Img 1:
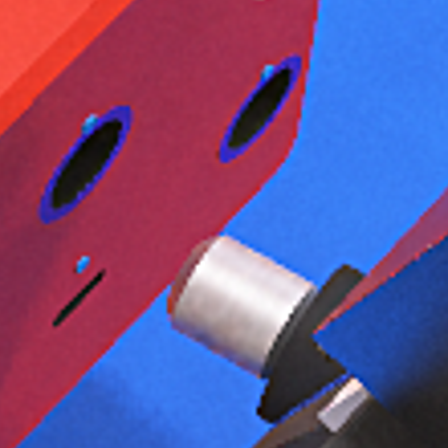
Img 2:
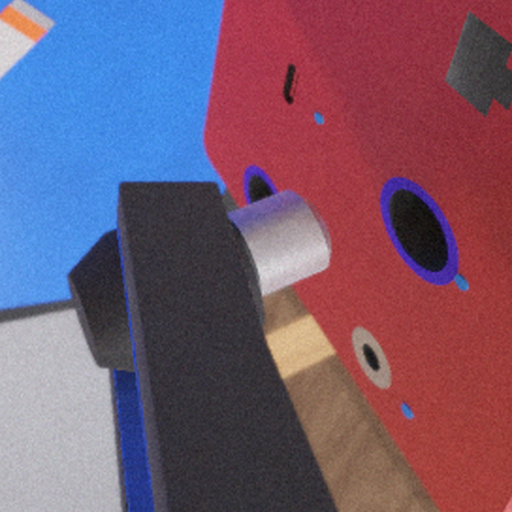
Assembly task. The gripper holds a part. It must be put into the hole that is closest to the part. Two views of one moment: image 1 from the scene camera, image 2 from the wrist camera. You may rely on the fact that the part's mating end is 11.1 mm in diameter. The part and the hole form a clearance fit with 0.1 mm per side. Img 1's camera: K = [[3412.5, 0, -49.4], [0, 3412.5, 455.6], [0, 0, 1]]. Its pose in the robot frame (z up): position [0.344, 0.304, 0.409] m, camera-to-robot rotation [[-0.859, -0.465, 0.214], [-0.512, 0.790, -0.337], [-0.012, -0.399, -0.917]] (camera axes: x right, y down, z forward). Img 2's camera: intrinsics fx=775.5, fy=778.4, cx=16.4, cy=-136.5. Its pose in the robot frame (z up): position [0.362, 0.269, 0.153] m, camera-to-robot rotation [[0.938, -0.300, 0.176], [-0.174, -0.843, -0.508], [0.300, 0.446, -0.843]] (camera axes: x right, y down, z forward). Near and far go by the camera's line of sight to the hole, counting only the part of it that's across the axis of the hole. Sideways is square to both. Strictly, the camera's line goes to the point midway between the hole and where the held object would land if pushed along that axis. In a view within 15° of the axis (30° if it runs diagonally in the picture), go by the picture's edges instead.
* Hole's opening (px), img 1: [85, 164]
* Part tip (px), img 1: [185, 274]
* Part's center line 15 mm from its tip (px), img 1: [311, 345]
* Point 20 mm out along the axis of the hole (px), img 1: [236, 278]
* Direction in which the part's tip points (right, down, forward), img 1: [-0.84, -0.50, 0.22]
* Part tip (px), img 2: [314, 224]
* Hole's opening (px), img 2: [417, 229]
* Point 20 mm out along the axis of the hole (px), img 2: [300, 267]
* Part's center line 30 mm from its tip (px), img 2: [126, 301]
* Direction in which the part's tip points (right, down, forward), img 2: [0.94, -0.26, 0.19]
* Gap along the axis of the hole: 14.6 mm
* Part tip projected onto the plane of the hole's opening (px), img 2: [396, 199]
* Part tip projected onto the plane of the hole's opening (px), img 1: [78, 192]

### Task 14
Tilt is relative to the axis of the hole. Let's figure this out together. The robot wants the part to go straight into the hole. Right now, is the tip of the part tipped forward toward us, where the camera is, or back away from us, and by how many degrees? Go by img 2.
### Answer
Forward toward us, 7.3 degrees.

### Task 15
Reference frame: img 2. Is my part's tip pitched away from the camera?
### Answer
No.

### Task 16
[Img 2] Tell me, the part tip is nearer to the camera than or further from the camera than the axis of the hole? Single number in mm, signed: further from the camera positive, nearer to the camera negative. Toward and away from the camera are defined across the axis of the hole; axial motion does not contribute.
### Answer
1.4

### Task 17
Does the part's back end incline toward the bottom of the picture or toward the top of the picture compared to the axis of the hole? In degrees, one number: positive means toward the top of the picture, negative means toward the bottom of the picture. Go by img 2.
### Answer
-3.9

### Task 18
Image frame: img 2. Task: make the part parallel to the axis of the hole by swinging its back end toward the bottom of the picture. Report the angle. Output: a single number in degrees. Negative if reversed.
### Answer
-3.9
